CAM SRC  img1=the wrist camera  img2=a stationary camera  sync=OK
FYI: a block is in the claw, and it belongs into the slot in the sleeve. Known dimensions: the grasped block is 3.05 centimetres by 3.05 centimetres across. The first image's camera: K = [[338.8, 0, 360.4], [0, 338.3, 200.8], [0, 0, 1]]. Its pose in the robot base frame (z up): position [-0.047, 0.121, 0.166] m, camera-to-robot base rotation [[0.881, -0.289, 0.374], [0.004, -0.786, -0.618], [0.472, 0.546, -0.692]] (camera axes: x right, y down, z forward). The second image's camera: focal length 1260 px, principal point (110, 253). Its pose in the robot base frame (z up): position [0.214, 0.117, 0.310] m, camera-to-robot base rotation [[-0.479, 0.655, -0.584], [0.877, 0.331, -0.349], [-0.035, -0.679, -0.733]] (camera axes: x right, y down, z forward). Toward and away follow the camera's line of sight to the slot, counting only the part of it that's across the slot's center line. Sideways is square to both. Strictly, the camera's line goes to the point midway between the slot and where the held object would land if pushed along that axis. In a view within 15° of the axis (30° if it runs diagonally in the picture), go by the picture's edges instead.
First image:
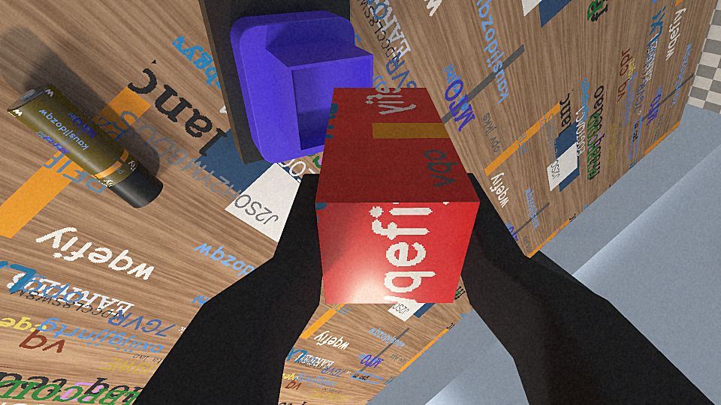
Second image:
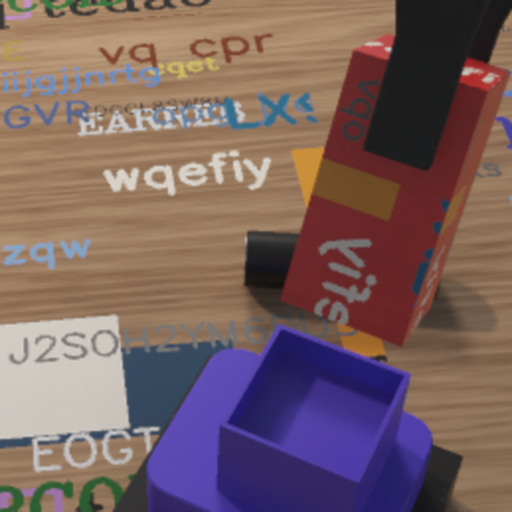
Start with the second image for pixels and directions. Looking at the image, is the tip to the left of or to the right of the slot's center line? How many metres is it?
0.006 m right

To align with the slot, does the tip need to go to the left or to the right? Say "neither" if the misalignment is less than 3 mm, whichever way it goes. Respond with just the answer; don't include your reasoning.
left

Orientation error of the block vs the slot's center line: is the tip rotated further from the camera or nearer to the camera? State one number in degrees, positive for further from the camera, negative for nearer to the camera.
-26.7

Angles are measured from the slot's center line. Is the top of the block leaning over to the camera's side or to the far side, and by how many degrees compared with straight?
To the far side, 26.7 degrees.

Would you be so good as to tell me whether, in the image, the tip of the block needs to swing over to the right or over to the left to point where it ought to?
It needs to swing 7.8° over to the right.
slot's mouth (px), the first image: (334, 105)
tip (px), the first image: (378, 130)
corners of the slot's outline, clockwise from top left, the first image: (291, 70), (370, 58), (369, 133), (300, 150)
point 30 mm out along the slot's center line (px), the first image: (366, 132)
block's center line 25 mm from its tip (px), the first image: (382, 166)
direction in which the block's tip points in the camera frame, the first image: [-0.01, -0.61, 0.80]
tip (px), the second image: (357, 304)
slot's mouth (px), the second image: (316, 399)
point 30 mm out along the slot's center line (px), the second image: (326, 329)
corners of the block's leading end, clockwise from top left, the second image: (280, 300), (317, 265), (430, 307), (401, 347)
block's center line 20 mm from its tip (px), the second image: (380, 230)
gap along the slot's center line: 0.041 m
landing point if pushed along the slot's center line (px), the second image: (340, 403)
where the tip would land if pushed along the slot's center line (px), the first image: (331, 92)
